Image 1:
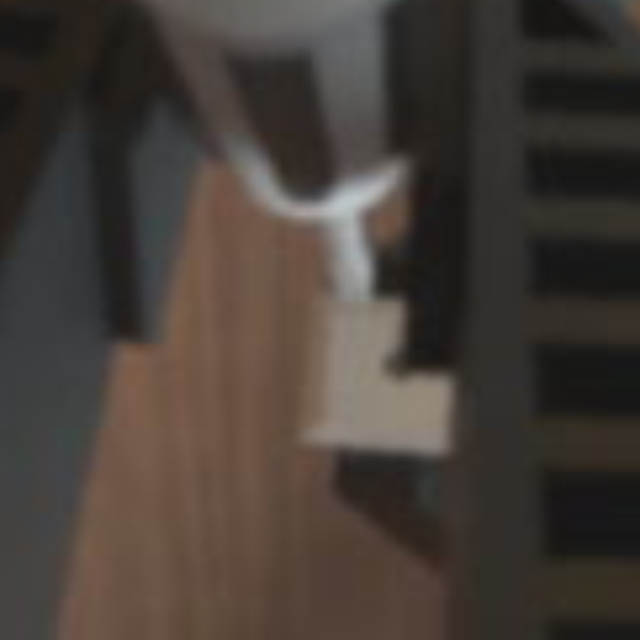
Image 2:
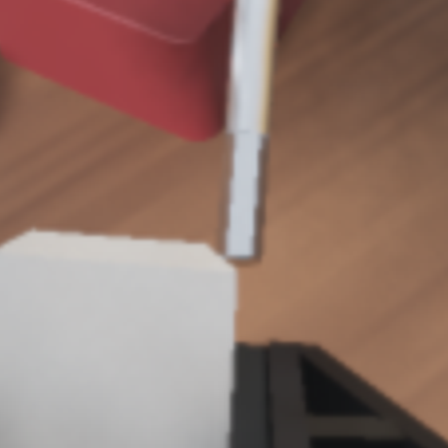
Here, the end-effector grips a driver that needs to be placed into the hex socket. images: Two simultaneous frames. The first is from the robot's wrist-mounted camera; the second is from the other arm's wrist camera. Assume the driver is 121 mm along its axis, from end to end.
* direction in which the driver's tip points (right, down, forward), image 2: [-0.05, 0.87, -0.48]
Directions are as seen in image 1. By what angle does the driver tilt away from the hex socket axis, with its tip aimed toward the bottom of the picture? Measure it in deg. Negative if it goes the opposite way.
1
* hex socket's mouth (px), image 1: (399, 363)
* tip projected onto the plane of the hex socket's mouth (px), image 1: (355, 292)
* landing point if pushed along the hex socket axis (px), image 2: (237, 276)
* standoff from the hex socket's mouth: 1.1 mm
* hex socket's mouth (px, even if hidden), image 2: (139, 256)
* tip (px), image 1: (355, 291)
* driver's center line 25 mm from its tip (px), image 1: (347, 260)
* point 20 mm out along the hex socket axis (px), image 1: (403, 353)
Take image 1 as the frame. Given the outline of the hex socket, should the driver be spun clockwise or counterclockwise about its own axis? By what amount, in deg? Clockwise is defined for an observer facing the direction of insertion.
Hard to tell from this view: somewhere between 28 deg clockwise and 7 deg counterclockwise. I'd look again from closer, or from another side.
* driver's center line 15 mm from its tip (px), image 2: (251, 78)
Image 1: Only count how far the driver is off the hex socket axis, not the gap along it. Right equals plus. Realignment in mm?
4.7 mm
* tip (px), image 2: (238, 262)
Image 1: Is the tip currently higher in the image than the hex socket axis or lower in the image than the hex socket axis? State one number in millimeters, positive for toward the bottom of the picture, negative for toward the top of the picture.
-7.2
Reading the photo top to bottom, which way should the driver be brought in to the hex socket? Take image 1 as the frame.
Toward the bottom
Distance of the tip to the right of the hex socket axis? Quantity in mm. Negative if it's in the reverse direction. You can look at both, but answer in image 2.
7.1
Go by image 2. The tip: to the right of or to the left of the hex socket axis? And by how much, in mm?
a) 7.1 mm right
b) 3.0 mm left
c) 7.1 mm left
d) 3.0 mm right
a
